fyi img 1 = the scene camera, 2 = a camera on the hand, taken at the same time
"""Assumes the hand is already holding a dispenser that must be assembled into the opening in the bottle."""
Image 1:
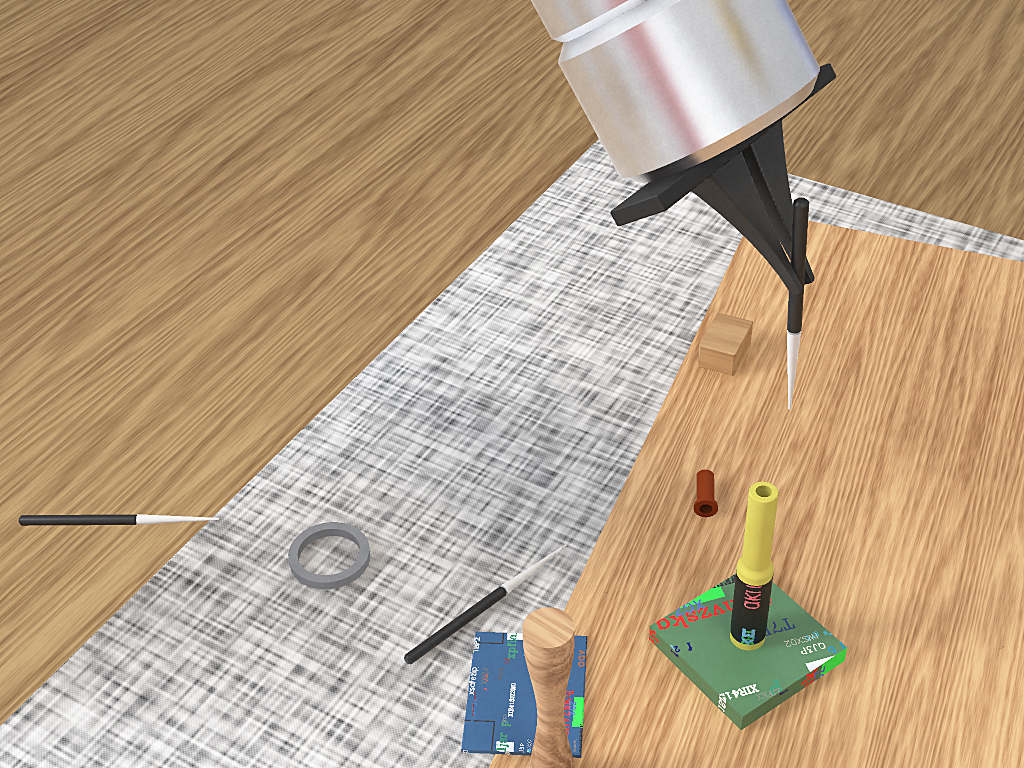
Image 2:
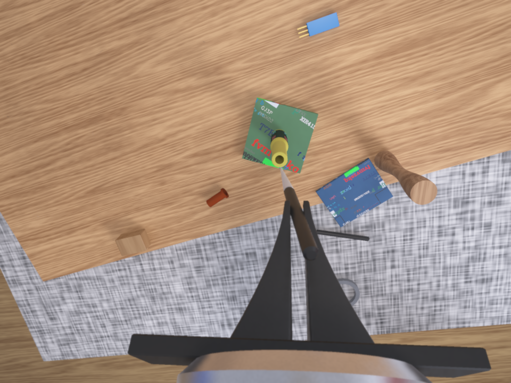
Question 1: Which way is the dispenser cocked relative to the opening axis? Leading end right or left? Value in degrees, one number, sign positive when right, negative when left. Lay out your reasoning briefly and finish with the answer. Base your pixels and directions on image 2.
Leading end at [281, 168]
50 mm back along its center line: [291, 198]
If it were straight, that would be at [282, 197]
The difference has a component of 9.6 px right
At about 2.2 px/mm, that's 9.6 / 2.2 = 4.4 mm
Its back end leans asin(4.4 / 50) = 5° that way, so its leading end points left
=> -5
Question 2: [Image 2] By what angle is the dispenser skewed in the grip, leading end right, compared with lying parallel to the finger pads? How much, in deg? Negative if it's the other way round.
-5
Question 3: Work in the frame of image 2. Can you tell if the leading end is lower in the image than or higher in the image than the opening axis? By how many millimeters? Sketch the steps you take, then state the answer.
Leading end at [281, 168], opening at [279, 159]
Gap along the axis ≈ 50.0 mm
Pushed straight in, it lands at [280, 150]
Its miss has a component of 9.7 px toward the top of the picture
Scale that way ≈ 1.32 px/mm
Offset = 9.7 / 1.32 = 7.3 mm
=> Higher, 7.3 mm
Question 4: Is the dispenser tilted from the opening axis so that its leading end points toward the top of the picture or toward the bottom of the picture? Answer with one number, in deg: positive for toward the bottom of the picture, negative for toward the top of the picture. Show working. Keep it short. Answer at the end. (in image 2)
Leading end at [281, 168]
50 mm back along its center line: [291, 198]
If it were straight, that would be at [282, 197]
The difference has a component of 0.5 px toward the bottom of the picture
At about 2.05 px/mm, that's 0.5 / 2.05 = 0.2 mm
Its back end leans asin(0.2 / 50) = 0° that way
=> 0
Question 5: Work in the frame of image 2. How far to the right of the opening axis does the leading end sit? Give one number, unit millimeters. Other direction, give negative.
+0.4
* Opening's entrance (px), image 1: [763, 491]
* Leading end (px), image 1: [789, 408]
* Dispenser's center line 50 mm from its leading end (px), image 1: [795, 311]
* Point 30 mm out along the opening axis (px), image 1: [769, 437]
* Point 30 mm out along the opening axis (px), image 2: [279, 170]
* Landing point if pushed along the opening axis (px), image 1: [778, 500]
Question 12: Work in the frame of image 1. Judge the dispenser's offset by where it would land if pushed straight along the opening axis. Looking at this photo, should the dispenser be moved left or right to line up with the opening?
It should be moved left.
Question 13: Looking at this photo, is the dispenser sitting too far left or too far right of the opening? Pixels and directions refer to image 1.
It's sitting too far right.
